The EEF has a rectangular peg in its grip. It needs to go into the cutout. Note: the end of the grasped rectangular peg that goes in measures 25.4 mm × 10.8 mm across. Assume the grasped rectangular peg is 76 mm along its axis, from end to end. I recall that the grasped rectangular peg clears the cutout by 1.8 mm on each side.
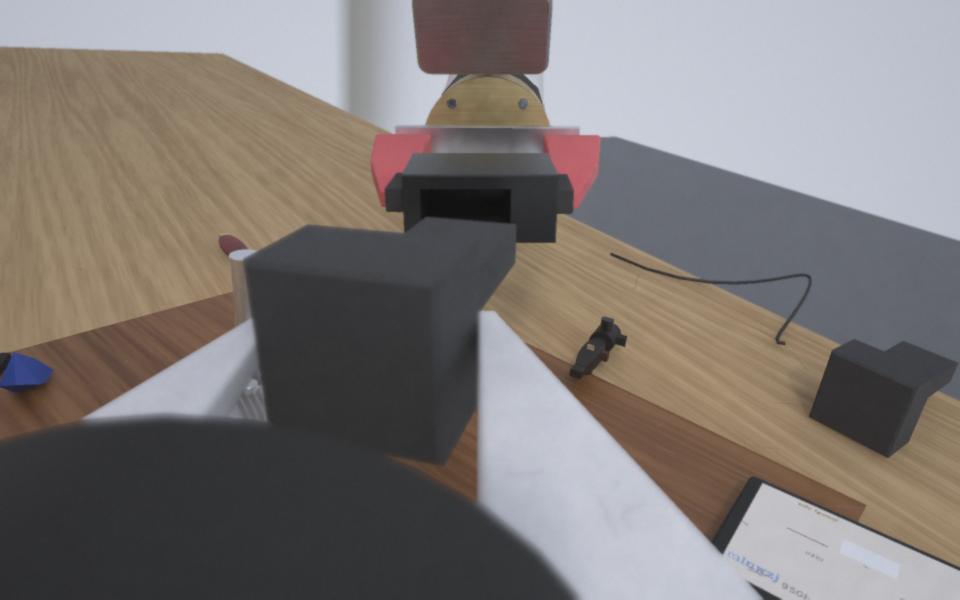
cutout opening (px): (465, 211)
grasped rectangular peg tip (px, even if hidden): (471, 238)
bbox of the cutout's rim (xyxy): [419, 189, 511, 232]
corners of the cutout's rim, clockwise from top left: (419, 189), (511, 189), (510, 232), (421, 232)
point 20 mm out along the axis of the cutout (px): (464, 229)
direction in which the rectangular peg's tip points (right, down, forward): [0.28, -0.38, 0.88]
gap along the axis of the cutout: 32.3 mm
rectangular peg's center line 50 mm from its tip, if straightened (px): (469, 311)
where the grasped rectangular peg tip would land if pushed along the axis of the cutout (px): (473, 208)
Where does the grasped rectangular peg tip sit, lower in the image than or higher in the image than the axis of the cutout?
higher
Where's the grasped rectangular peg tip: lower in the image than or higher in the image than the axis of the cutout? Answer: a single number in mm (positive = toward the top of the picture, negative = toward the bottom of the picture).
1.0
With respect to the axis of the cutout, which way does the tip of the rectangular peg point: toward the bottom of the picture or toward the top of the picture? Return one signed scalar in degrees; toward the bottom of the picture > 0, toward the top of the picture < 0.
-1
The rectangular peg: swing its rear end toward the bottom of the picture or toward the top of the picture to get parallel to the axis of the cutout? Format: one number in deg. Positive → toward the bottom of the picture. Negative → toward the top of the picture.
-1
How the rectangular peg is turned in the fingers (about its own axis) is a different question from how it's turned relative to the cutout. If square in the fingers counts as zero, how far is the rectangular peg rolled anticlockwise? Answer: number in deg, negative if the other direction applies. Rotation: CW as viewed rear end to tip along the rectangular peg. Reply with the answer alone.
0
